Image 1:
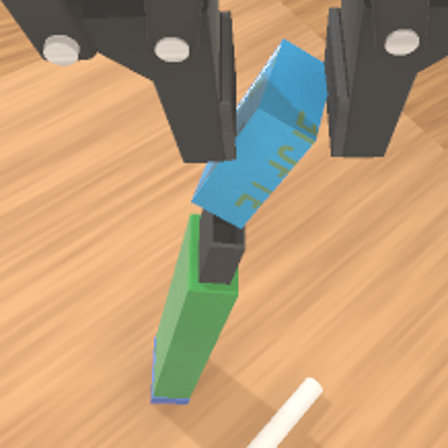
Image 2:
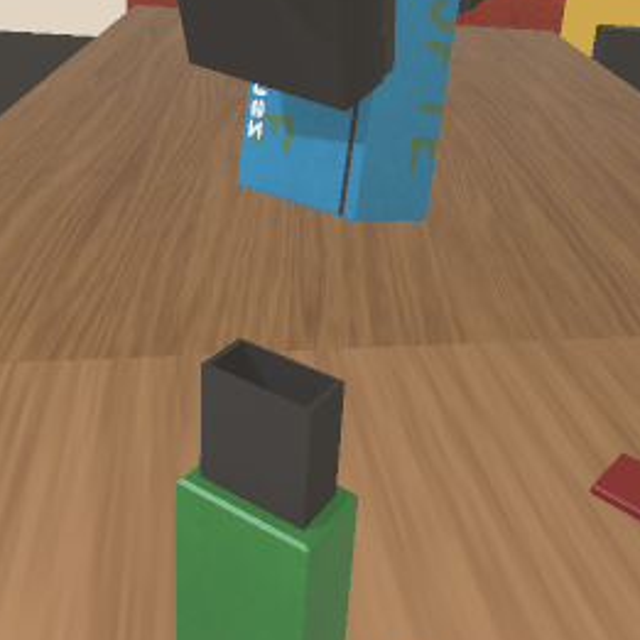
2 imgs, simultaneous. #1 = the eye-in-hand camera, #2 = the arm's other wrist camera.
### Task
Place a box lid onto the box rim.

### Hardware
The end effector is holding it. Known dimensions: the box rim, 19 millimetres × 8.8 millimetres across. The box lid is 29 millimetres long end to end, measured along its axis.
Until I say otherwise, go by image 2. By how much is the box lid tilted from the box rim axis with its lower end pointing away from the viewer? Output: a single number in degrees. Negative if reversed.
-14
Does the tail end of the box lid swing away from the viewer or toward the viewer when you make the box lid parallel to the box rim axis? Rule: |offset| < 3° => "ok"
Toward
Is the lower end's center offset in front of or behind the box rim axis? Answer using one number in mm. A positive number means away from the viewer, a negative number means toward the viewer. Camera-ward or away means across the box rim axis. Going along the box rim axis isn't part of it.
-10.7
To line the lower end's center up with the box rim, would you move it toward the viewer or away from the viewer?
Away
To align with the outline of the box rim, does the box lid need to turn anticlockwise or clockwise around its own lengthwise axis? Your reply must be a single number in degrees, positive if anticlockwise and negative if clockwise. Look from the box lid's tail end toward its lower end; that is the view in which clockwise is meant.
18
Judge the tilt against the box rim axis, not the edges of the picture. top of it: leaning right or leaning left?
right
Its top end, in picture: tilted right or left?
right
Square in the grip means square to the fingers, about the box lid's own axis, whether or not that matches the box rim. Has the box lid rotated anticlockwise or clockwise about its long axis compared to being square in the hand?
Clockwise
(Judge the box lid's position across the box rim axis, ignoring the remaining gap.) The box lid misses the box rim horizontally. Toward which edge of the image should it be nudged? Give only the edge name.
left
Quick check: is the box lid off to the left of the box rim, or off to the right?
It's off to the right.
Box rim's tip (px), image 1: (227, 214)
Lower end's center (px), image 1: (229, 178)
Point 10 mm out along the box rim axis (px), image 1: (235, 193)
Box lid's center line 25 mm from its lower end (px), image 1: (288, 101)
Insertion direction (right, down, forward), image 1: [-0.22, 0.56, 0.80]
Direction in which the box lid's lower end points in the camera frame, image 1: [-0.46, 0.57, 0.68]
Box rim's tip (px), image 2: (272, 372)
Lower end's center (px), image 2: (327, 202)
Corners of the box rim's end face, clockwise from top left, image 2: (201, 363), (239, 337), (345, 381), (310, 412)
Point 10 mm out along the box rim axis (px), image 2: (275, 311)
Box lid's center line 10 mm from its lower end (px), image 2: (339, 119)
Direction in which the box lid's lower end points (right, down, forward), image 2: [-0.14, 0.99, 0.09]
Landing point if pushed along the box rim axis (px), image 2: (313, 421)
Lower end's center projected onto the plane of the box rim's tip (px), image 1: (205, 250)
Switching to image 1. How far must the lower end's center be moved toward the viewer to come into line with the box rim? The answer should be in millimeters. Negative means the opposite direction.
-11.9
